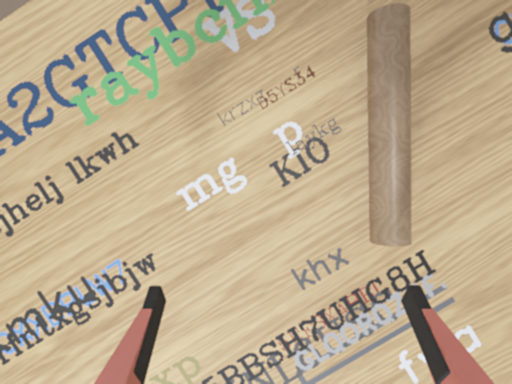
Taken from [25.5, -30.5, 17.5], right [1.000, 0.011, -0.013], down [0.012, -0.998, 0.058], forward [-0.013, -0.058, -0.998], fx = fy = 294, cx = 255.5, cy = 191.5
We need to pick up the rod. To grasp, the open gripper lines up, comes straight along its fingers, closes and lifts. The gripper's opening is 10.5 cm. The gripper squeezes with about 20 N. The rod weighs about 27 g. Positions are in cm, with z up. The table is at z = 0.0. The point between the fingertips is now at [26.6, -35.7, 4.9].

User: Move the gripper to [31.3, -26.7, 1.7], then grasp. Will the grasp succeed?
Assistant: Yes.

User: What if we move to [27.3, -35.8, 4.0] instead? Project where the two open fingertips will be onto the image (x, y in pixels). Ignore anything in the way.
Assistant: [185, 288] and [410, 288]

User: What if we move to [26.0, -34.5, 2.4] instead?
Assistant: [168, 251] and [370, 251]

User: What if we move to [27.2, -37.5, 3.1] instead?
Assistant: [188, 315] and [397, 315]
